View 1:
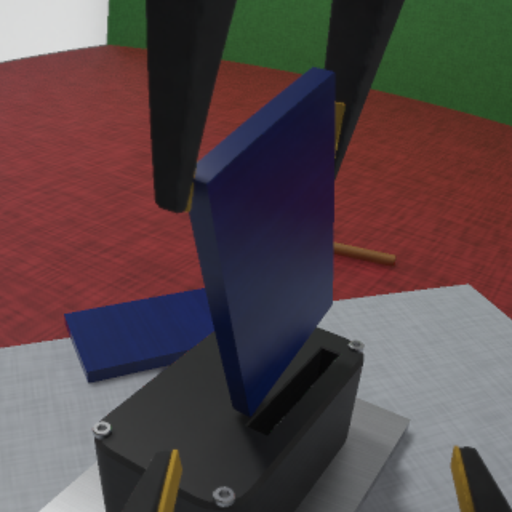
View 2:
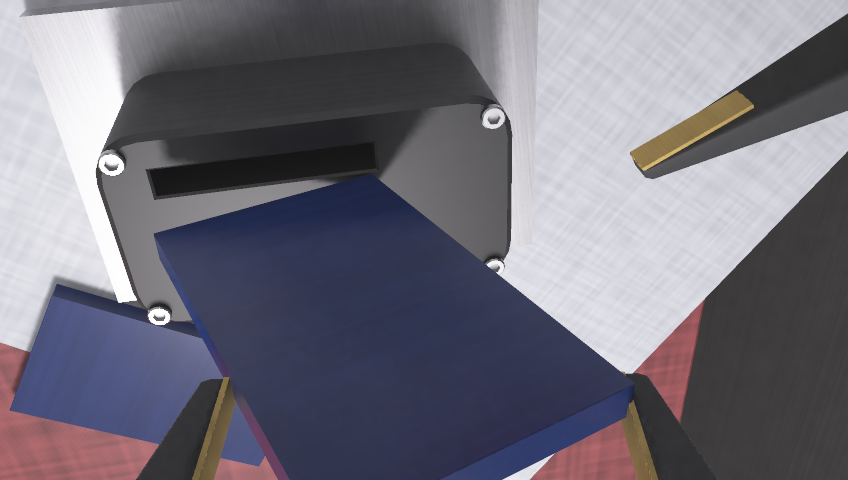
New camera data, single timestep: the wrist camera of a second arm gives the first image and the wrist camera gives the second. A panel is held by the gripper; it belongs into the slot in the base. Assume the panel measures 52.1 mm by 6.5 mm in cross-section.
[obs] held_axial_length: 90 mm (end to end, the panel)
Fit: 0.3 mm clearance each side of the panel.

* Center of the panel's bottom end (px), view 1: (285, 353)
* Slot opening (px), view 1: (297, 386)
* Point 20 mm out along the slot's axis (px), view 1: (304, 337)
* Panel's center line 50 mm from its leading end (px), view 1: (276, 243)
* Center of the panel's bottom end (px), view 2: (271, 213)
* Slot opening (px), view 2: (265, 170)
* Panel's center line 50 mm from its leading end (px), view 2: (367, 324)
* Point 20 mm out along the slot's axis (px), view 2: (265, 212)
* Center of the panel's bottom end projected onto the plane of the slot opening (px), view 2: (271, 190)
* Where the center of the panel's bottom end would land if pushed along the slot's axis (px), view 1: (282, 380)

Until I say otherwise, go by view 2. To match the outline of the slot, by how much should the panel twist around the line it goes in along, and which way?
Anticlockwise, 2°.

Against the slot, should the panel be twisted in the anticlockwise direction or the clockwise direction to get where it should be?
anticlockwise

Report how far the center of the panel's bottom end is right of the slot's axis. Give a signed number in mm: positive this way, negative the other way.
1

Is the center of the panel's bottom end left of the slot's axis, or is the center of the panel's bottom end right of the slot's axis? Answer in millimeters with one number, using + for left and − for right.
-1

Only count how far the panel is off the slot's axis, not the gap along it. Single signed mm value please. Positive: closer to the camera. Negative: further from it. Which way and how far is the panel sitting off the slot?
-6

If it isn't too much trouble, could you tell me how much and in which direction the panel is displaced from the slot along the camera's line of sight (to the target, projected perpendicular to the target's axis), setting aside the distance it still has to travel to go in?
6 mm away from the camera

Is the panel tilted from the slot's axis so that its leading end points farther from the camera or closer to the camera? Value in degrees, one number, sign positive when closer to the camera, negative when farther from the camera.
-6

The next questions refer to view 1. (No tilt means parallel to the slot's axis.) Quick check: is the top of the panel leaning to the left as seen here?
Yes.
